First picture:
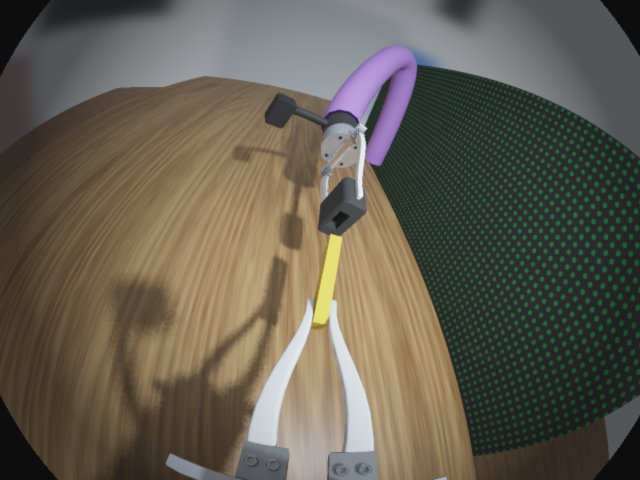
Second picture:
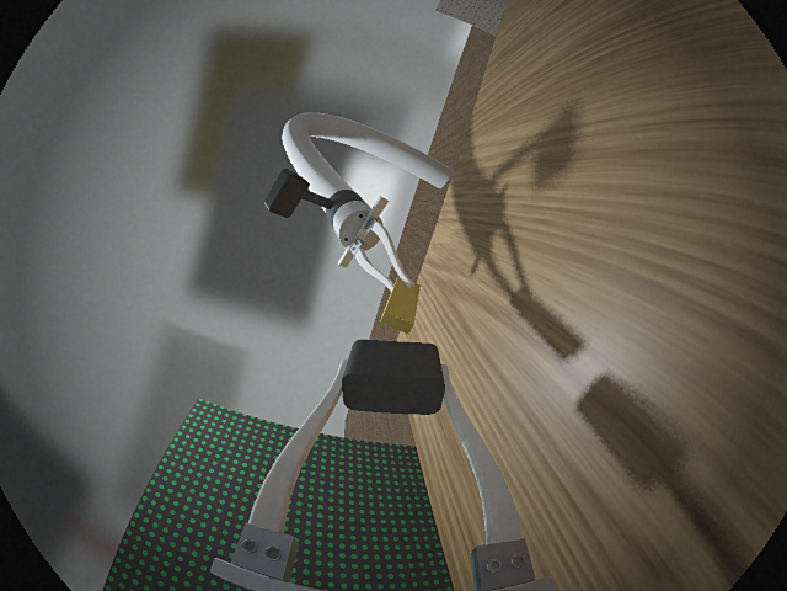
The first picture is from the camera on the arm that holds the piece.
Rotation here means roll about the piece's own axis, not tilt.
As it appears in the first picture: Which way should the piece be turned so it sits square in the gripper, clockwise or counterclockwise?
counterclockwise
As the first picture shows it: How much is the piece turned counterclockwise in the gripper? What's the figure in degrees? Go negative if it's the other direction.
-11
